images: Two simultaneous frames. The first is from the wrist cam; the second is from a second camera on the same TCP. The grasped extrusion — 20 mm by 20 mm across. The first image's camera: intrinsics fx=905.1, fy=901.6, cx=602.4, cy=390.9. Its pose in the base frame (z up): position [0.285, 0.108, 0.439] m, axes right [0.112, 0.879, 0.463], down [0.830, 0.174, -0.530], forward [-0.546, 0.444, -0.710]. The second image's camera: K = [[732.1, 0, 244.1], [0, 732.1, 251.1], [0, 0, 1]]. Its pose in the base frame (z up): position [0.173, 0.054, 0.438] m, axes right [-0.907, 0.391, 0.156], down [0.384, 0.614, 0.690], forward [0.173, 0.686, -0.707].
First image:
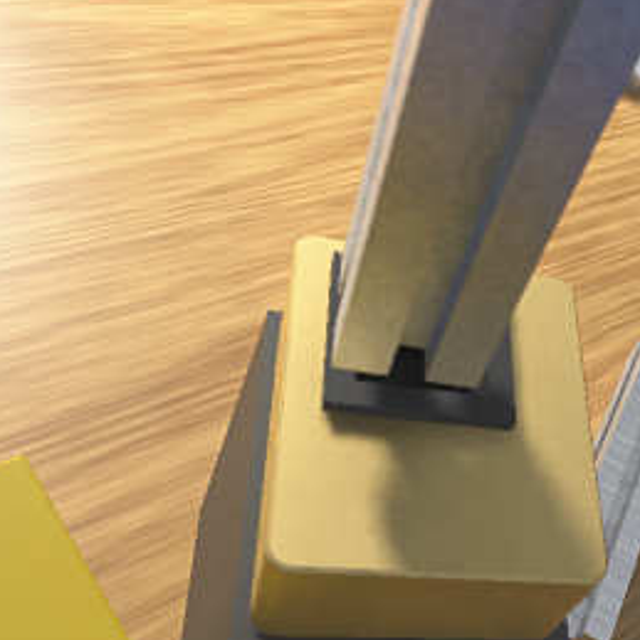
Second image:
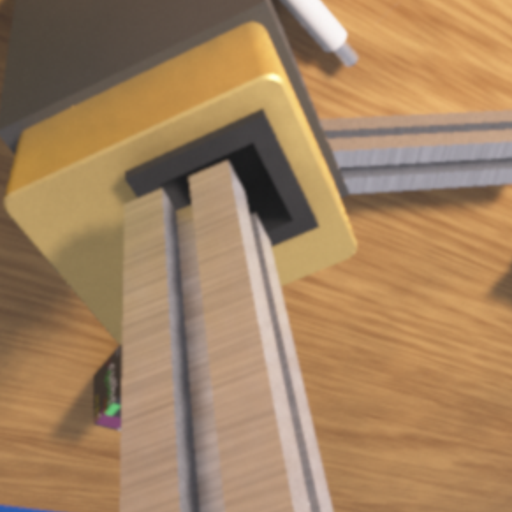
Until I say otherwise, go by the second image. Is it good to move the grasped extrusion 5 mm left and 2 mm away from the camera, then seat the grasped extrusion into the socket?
No. That move goes the wrong way. Move the grasped extrusion 5 mm right and 2 mm away from the camera. Then guide it straight in.

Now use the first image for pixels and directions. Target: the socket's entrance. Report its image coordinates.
(423, 335)

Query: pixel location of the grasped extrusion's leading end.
(408, 321)

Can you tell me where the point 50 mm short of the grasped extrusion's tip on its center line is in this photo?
(512, 29)

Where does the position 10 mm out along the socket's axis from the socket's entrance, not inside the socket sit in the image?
(438, 295)

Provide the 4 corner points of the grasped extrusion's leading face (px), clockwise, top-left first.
(342, 256), (474, 281), (476, 388), (331, 366)

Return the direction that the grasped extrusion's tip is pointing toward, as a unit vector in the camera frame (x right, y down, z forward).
[-0.38, 0.54, 0.75]

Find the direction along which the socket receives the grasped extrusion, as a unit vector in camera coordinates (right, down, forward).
[-0.37, 0.54, 0.75]

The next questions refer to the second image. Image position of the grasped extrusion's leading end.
(199, 223)

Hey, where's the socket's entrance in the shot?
(226, 204)

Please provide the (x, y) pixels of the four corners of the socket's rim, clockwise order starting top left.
(154, 186), (253, 142), (293, 220), (202, 259)

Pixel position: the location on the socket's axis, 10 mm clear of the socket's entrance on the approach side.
(231, 235)

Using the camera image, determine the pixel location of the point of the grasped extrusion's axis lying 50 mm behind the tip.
(226, 452)

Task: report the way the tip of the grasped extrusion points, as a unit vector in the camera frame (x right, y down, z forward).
[-0.12, -0.63, 0.77]

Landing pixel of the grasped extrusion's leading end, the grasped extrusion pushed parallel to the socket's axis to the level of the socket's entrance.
(196, 197)

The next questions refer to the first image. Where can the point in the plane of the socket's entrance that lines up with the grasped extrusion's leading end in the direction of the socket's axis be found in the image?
(396, 354)

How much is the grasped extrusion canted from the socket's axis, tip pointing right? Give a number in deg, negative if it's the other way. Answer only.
0
